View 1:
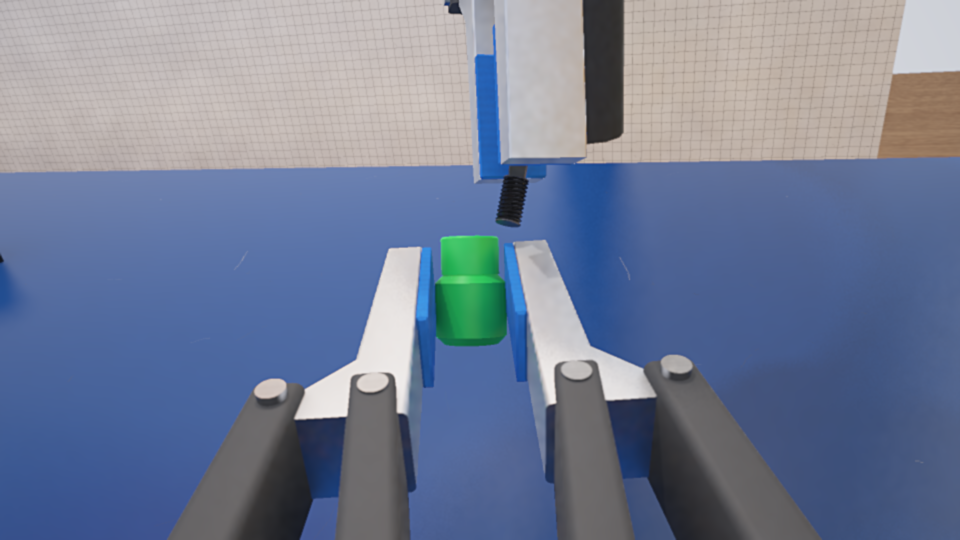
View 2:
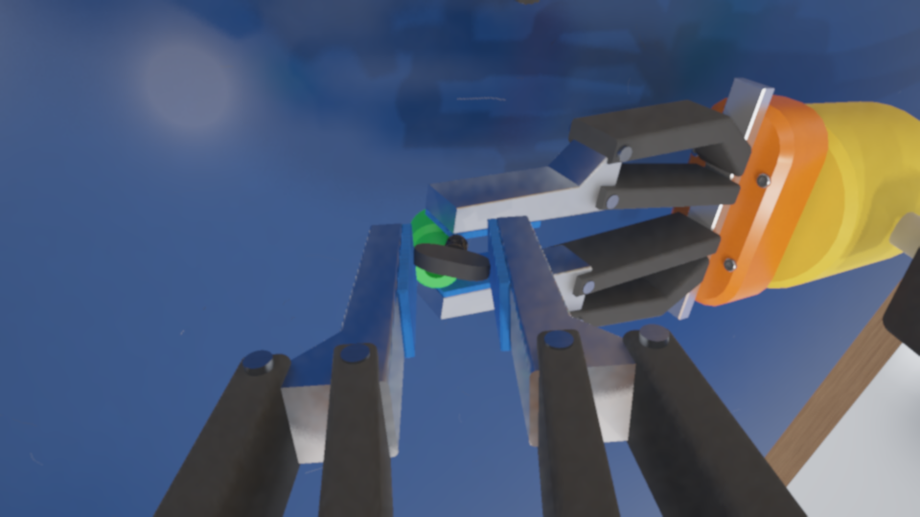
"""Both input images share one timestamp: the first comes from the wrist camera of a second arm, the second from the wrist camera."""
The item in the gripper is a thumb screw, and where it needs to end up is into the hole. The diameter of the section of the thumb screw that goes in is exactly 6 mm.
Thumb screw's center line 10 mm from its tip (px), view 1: (515, 181)
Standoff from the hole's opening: 3 mm
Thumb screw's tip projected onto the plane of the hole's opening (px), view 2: (456, 240)
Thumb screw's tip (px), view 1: (507, 224)
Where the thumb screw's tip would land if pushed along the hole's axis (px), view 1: (507, 235)
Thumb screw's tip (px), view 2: (456, 245)
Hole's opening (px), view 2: (436, 267)
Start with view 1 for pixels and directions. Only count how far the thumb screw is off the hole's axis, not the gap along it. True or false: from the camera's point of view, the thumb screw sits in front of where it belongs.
True
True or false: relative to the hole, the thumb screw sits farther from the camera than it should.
False
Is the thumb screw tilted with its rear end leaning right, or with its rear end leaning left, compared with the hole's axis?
Right
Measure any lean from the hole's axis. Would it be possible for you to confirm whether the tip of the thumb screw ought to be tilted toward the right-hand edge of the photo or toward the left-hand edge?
It ought to be tilted toward the right-hand edge.
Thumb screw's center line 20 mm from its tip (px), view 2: (450, 265)
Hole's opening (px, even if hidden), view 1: (469, 237)
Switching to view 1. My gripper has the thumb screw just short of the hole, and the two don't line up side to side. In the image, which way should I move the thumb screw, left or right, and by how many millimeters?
Left, 9 mm
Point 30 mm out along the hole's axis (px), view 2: (436, 331)
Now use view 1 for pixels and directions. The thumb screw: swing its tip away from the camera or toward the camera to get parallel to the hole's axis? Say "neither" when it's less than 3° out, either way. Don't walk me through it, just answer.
Away
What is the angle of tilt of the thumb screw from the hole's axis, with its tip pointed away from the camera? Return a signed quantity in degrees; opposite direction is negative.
-8
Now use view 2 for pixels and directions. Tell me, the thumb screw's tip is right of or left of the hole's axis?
Right
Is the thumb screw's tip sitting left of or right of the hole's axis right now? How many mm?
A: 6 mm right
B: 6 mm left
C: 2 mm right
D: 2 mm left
A
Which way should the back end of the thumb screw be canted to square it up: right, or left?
It should be canted right.
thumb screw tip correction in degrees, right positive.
-5
